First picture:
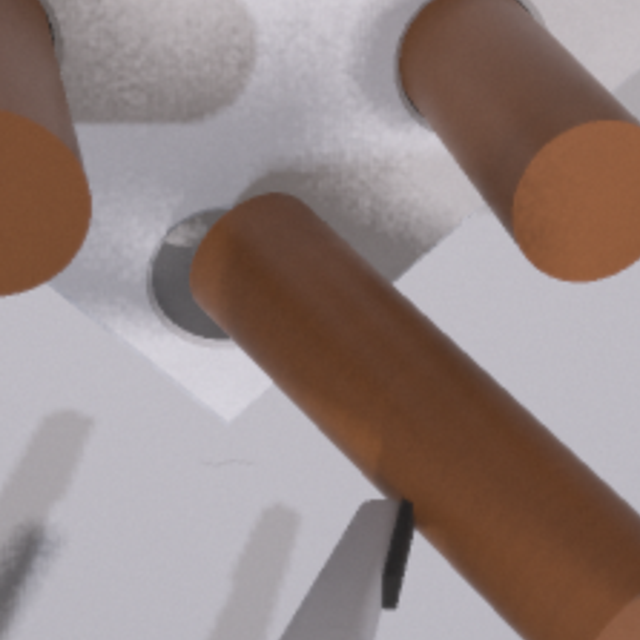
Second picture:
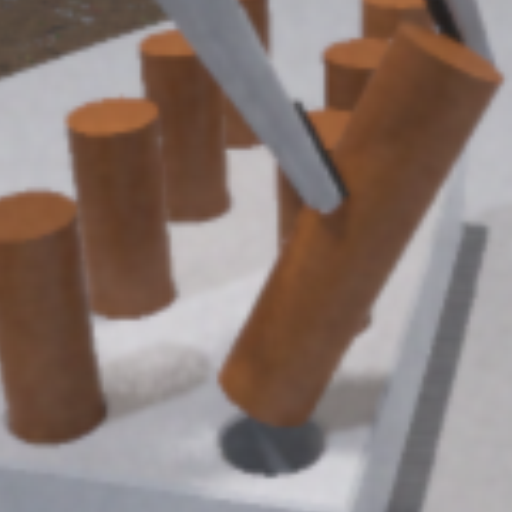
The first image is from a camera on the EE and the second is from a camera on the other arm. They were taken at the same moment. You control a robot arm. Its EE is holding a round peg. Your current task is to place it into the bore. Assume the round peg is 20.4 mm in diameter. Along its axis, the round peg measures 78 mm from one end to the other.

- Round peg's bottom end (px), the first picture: (253, 255)
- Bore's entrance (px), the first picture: (228, 279)
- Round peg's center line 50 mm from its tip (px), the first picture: (484, 481)
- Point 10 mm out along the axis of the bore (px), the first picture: (240, 312)
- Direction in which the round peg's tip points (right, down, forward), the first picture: [-0.66, -0.62, 0.42]
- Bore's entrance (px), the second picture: (273, 439)
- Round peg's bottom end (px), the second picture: (264, 393)
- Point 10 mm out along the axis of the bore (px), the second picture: (271, 398)
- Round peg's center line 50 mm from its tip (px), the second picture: (378, 184)
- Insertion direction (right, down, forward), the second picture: [0.03, 0.71, 0.70]
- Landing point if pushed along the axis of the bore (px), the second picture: (265, 418)
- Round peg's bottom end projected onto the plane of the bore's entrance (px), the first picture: (245, 236)

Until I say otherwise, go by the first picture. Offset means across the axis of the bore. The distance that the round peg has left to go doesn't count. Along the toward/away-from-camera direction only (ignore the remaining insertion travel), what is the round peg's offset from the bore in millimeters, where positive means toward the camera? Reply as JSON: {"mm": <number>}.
{"mm": 5.5}

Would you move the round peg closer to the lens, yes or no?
No

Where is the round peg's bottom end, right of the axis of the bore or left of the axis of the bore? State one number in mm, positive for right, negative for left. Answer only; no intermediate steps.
4.5

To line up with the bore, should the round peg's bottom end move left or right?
Left

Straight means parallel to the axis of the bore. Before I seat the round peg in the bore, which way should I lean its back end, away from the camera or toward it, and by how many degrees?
Toward the camera, by 19 degrees.

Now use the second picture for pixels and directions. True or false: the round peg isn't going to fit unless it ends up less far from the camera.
True

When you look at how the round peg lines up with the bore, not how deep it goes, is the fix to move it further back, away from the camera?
No
